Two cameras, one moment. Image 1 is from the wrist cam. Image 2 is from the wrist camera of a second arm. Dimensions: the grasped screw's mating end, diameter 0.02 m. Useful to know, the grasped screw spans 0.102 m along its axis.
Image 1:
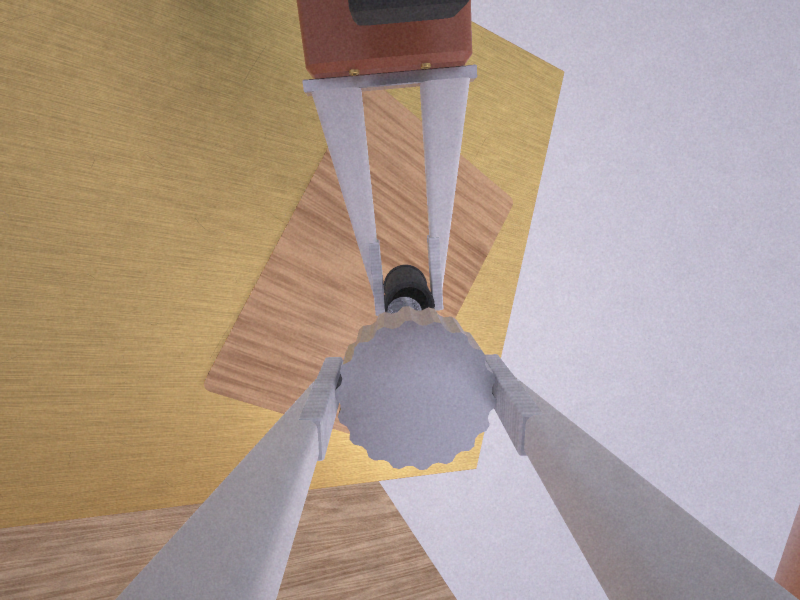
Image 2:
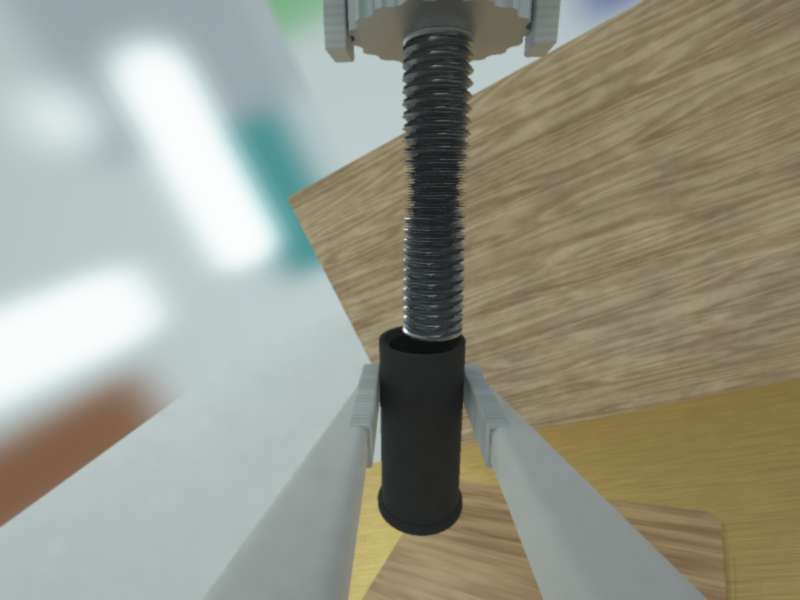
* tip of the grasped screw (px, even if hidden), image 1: (404, 313)
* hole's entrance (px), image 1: (409, 306)
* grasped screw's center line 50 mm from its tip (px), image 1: (408, 342)
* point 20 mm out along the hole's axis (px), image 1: (411, 315)
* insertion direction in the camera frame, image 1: [-0.03, -0.21, 0.98]
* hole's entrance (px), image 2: (422, 338)
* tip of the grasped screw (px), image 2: (432, 331)
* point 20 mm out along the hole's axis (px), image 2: (422, 277)
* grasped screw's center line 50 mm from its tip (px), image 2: (435, 170)
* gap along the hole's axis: 1.1 mm
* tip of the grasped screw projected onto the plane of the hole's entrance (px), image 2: (432, 334)
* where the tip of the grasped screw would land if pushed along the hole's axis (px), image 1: (403, 313)
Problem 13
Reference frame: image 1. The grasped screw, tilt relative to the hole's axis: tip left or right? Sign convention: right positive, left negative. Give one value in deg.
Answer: 0
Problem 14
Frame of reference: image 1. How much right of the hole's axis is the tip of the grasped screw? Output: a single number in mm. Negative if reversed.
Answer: -3.2
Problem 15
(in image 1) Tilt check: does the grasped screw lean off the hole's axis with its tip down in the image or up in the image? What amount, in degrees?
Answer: 0°
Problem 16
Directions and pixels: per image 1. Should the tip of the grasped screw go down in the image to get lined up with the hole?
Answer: no
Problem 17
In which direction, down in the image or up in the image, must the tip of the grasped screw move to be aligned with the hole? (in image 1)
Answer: up
